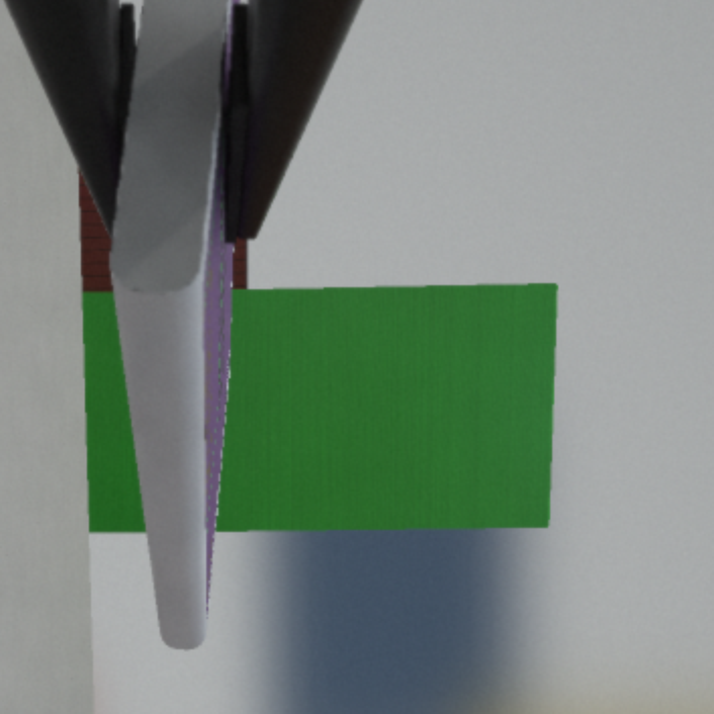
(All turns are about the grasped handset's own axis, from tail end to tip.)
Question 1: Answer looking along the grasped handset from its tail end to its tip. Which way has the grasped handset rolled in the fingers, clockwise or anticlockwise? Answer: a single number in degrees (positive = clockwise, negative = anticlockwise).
5

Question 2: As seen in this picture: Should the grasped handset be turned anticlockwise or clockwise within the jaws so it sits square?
Anticlockwise

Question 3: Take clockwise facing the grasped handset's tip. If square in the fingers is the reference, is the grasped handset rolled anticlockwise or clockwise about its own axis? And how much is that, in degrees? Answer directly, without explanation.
5° anticlockwise

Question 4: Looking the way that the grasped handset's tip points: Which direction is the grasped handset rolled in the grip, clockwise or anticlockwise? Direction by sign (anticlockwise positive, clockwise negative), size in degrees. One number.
-5
